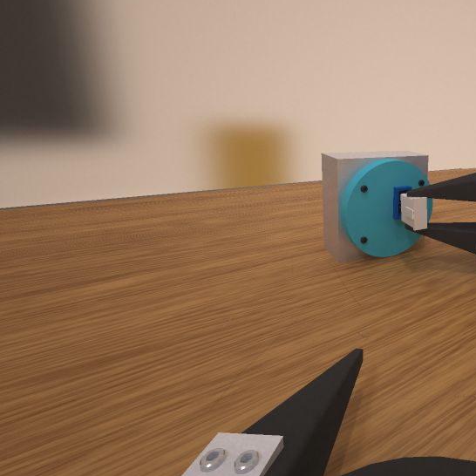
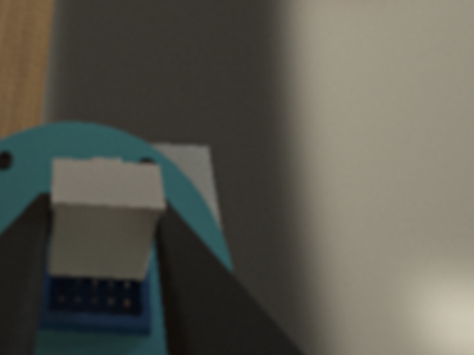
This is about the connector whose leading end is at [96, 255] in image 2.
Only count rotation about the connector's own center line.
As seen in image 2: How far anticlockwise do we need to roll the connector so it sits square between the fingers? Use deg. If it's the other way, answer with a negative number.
-2.7

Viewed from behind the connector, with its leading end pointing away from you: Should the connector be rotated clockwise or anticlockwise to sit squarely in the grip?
Clockwise

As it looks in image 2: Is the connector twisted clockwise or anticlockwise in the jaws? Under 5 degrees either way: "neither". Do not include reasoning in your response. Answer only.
neither
